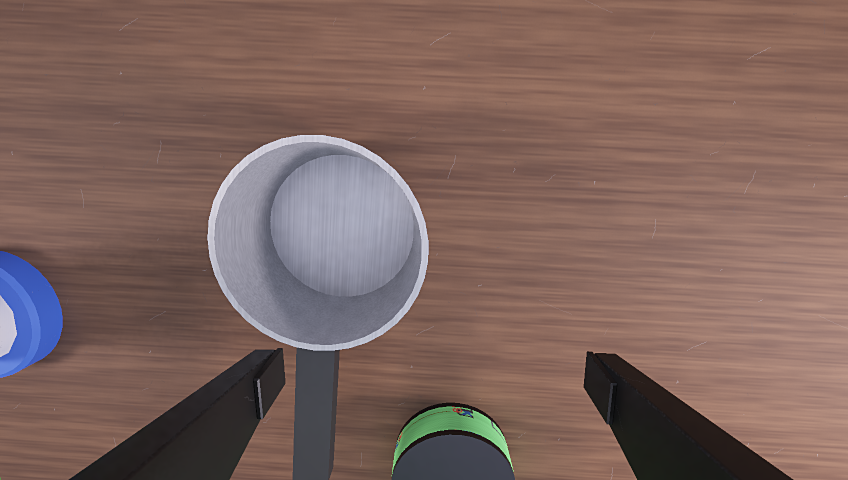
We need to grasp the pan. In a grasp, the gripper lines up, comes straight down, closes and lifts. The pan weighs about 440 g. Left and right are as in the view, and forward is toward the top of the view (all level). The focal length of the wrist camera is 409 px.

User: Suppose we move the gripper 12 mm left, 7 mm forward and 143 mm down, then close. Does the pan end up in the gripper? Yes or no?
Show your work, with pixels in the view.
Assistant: Open fingertips: (347, 235) and (481, 235)
Their height above the table: 26 mm
Way in: clear.
The fingers overlap it by 36 mm from their tips.
Width at the pads: 6 mm
Once gripped, the pads press on it about 5° from head-on.
Weight: about 440 g
Center of mass: (333, 245), 55 mm horizontally from the middle of where it's gripped
The pads can hold that.
Answer: Yes

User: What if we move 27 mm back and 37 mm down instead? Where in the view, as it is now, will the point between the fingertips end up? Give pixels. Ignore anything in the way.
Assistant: (433, 380)

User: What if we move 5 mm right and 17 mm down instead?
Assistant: (449, 339)

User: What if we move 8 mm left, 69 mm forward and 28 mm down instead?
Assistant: (407, 114)

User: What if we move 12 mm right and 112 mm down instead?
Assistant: (456, 259)
